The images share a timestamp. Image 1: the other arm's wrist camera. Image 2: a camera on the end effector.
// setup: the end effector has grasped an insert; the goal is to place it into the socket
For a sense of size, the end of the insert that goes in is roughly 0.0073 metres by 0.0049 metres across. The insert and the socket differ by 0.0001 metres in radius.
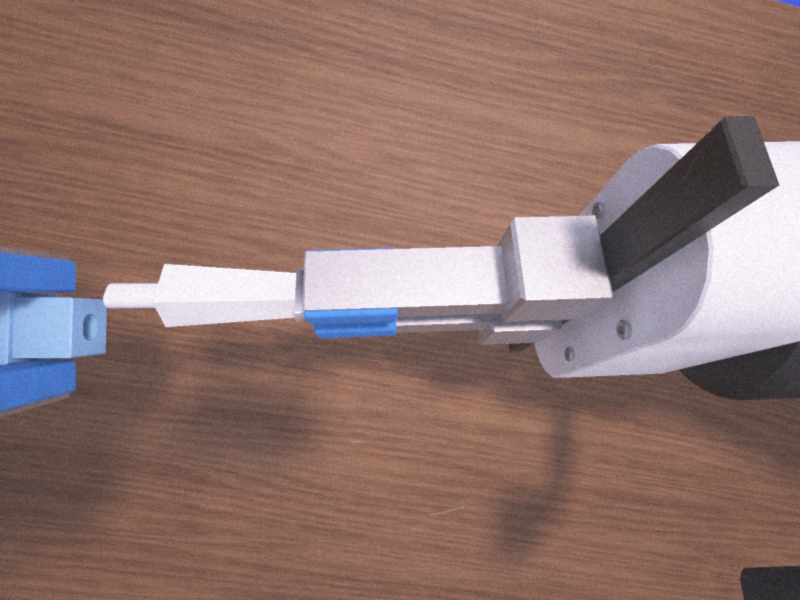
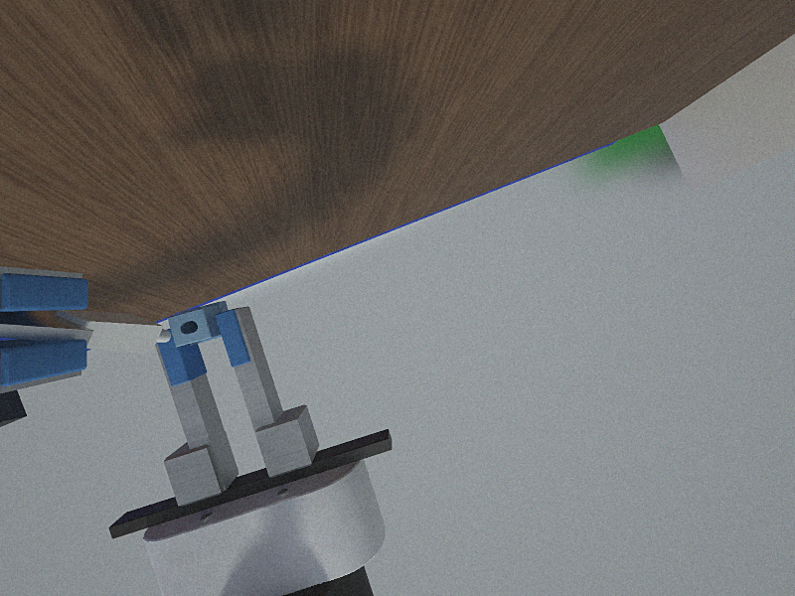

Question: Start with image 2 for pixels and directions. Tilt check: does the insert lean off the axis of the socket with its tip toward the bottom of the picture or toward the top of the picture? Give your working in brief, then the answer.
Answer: Tip at (163, 335)
50 mm back along its center line: (66, 328)
If it were straight, that would be at (75, 357)
The difference has a component of 30.2 px toward the top of the picture
At about 3.38 px/mm, that's 30.2 / 3.38 = 8.9 mm
Its rear end leans asin(8.9 / 50) = 10° that way, so its tip points toward the bottom of the picture
=> down
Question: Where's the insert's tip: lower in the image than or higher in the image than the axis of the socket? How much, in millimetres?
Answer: 0.5 mm lower
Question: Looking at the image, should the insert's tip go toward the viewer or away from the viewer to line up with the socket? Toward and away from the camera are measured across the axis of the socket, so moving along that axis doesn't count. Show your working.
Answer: Image 2: tip at (163, 335), socket at (188, 327)
Image 1: tip at (109, 295), socket at (90, 327)
Let g be the gap along the axis, d the offset away from image 2's camera, and s the offset downward in image 2
s ≈ 0.5 mm
In image 2 it looks 10.1 mm out along the axis: 0.42 g + 0.91 d = 10.1
In image 1 it looks 3.9 mm out along the axis: 0.8 g - 0.6 s = 3.9
Solving: g = 5.2 mm, d = 8.7 mm
=> toward
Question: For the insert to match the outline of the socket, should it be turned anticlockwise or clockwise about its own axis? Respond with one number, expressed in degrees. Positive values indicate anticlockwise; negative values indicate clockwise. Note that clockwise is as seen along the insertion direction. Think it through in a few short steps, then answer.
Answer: Across its tip, its midline runs from (160, 340) to (165, 329)
Matched to the socket, that would run from (164, 341) to (161, 329)
So it's rolled about 36° clockwise
=> 36
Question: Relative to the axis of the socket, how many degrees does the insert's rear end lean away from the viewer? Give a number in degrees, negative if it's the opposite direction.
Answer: 1
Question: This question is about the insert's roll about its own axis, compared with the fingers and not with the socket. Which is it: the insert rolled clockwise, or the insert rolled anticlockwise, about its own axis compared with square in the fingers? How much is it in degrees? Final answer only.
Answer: 20° clockwise
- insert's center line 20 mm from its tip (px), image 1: (186, 295)
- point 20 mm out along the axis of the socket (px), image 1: (161, 327)
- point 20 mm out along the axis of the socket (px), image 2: (164, 333)
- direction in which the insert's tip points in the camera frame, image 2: [0.03, 0.13, 0.99]
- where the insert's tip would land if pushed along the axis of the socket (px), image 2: (169, 333)
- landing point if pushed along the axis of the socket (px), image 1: (90, 295)
